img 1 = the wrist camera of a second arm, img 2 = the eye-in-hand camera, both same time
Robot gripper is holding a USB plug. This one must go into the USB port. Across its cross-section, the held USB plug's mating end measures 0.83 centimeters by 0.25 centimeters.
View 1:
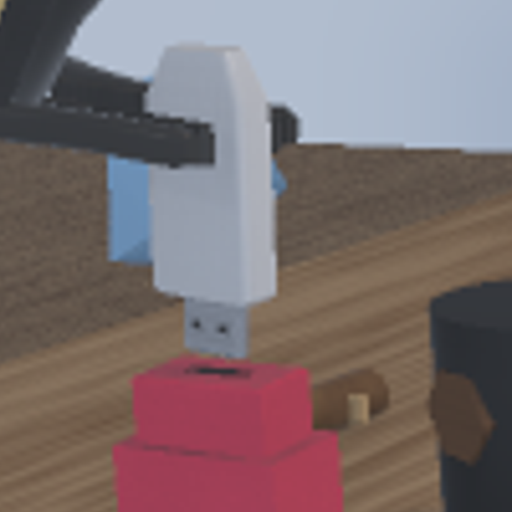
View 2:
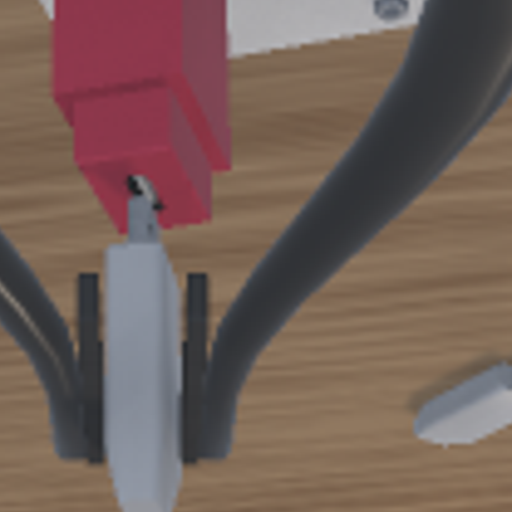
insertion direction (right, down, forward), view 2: [0.00, -0.91, 0.42]
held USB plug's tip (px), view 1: (217, 352)
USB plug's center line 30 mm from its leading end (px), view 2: (143, 463)

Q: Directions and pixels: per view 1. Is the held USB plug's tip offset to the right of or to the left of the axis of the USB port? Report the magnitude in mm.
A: left, 0.1 mm
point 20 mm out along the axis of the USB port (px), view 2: (145, 353)
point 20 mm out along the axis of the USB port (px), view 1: (205, 201)

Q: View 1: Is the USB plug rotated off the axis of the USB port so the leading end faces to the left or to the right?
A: left

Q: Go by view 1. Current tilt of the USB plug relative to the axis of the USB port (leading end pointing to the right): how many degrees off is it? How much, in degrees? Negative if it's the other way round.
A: -2
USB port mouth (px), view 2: (144, 194)
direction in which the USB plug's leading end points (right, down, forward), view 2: [0.00, -0.93, 0.37]
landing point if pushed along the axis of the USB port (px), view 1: (218, 371)
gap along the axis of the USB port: 2.3 mm
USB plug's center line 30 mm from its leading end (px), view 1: (206, 97)
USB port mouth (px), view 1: (219, 371)
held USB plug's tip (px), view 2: (143, 212)

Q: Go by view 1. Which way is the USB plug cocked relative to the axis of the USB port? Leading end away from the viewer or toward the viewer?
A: away

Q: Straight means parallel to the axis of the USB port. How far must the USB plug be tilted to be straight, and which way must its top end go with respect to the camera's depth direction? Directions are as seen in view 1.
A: 2 degrees, top end away from the camera
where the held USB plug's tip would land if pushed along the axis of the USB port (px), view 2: (143, 194)

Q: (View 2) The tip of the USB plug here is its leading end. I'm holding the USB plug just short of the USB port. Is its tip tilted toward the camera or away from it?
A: Toward the camera.

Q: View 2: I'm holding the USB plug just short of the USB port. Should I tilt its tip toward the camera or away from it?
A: Away from the camera.
